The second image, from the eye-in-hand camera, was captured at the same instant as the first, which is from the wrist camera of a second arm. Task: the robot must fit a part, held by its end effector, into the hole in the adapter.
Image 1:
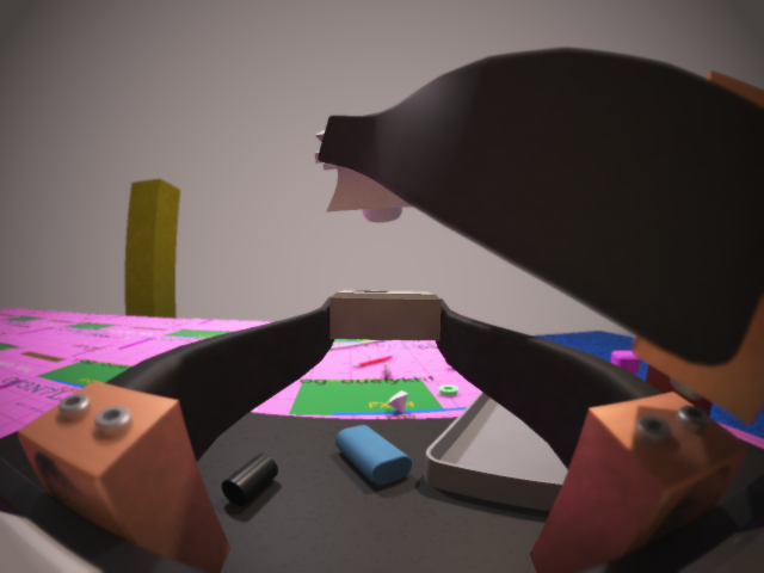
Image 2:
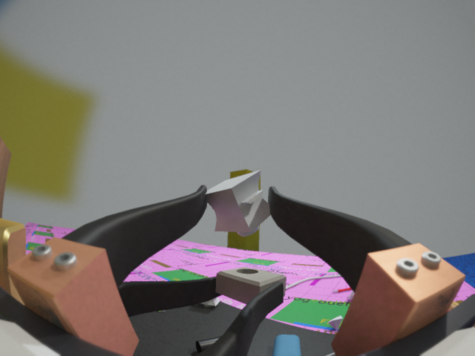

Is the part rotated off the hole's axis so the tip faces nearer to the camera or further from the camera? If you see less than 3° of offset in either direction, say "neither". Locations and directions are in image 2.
further
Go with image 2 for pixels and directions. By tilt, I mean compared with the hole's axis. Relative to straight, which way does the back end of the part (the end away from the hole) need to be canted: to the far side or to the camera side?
Far side
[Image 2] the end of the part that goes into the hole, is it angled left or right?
right
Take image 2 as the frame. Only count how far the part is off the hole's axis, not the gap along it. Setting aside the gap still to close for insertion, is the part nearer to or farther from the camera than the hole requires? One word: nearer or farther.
nearer
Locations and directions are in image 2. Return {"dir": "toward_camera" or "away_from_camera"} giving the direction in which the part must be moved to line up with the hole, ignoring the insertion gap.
{"dir": "away_from_camera"}
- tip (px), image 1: (382, 215)
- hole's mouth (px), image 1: (370, 291)
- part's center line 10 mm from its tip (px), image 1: (380, 191)
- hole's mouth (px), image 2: (247, 271)
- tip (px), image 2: (249, 230)
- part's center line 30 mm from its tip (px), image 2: (230, 190)
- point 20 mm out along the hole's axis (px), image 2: (248, 243)
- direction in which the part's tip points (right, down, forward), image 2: [0.40, 0.91, 0.12]
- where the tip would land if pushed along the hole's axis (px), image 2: (247, 273)
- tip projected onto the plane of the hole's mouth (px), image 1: (381, 292)
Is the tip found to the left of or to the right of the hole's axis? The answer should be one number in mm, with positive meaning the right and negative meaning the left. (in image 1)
4.1
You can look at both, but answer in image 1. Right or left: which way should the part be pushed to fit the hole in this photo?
It should be pushed to the left.
